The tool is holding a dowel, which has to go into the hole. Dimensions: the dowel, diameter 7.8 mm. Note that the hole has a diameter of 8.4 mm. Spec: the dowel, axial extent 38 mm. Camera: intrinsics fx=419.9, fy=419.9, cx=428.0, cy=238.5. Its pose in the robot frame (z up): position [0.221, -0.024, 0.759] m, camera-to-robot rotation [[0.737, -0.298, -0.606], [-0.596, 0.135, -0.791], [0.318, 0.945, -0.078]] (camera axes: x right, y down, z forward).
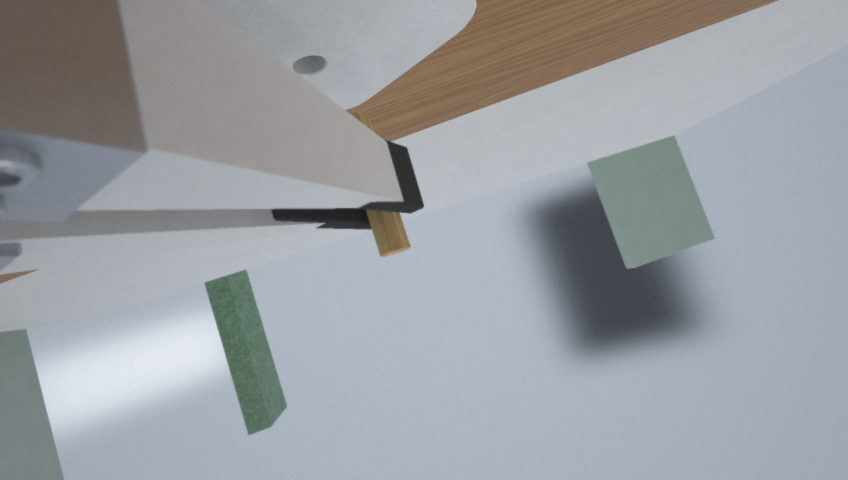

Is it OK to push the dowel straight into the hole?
Not yet. Tilt the dowel's back end 2 deg away from the camera, pivoting on its tip. Shift the dowel 6.4 mm left and 2.0 mm towards the camera. Then push it straight in.

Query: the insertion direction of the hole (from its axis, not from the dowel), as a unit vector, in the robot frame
[0.00, 0.00, -1.00]

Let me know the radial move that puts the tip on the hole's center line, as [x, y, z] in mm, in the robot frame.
[-3.2, 5.9, 0.0]

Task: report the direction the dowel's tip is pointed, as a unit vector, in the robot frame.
[-0.02, -0.03, -1.00]

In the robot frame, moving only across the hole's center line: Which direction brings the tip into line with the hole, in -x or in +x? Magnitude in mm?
3.2 mm -x

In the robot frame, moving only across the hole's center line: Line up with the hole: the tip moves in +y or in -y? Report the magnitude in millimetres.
5.9 mm +y
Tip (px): (351, 112)
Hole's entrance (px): (309, 66)
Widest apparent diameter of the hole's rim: 34 px
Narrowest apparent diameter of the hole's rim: 18 px
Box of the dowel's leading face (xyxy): [344, 109, 358, 116]
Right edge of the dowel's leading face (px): (358, 111)
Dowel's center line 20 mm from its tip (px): (374, 185)
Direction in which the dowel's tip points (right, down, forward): [-0.31, -0.94, 0.12]
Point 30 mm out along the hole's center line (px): (345, 177)
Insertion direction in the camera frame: [-0.32, -0.94, 0.08]
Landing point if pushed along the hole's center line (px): (335, 63)
